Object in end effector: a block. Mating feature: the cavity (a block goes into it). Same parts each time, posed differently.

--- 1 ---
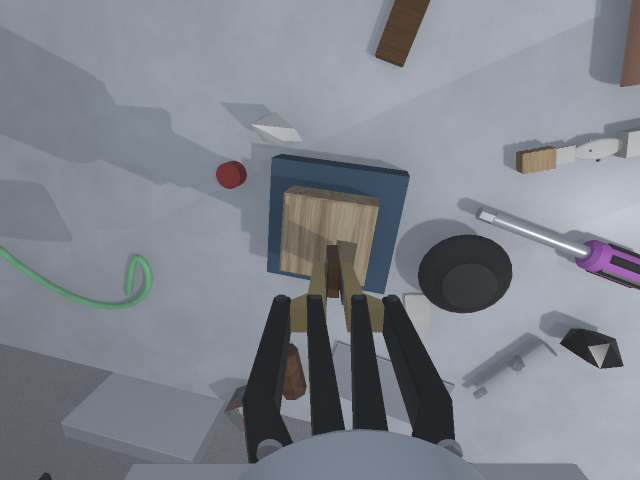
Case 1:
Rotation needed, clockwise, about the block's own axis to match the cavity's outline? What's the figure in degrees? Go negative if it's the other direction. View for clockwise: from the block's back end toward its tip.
4
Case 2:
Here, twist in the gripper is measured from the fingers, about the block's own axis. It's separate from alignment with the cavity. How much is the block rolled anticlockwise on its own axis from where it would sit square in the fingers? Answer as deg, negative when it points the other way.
-2
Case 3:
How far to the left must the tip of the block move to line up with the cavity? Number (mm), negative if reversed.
-8.5
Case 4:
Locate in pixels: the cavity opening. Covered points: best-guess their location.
[343, 259]

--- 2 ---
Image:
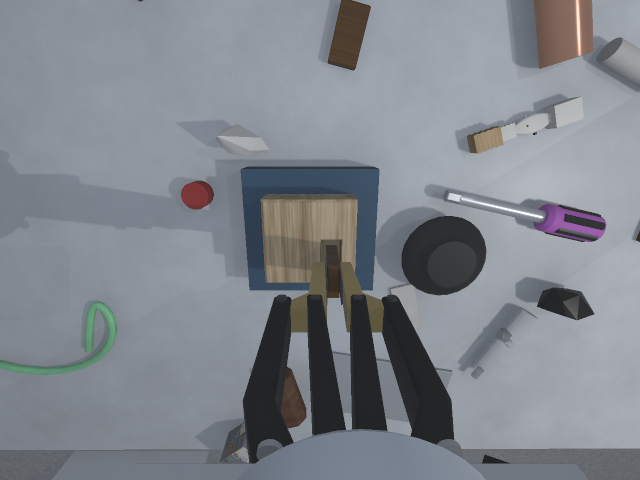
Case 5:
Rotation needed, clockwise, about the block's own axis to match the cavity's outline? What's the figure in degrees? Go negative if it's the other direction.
0
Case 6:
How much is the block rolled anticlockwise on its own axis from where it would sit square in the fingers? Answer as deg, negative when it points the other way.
0
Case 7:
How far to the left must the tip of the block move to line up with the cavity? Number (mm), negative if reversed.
0.0
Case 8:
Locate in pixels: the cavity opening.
[331, 258]

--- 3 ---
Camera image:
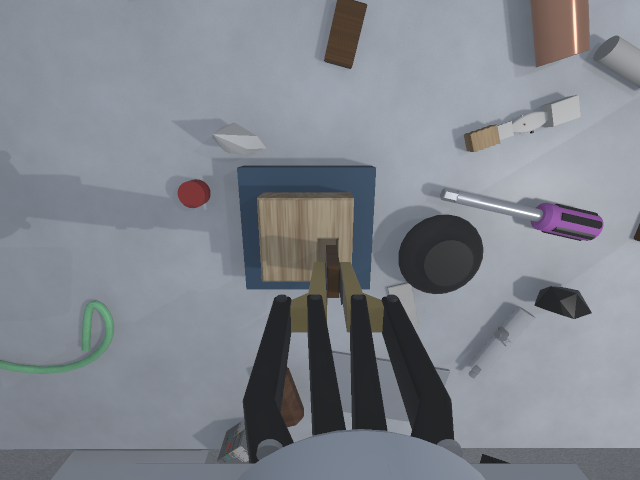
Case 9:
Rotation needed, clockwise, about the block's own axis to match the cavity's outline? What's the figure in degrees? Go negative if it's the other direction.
0
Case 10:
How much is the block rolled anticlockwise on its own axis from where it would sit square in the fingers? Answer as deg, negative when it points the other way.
0
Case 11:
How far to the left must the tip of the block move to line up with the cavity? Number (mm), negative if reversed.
2.3
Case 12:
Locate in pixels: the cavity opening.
[327, 257]
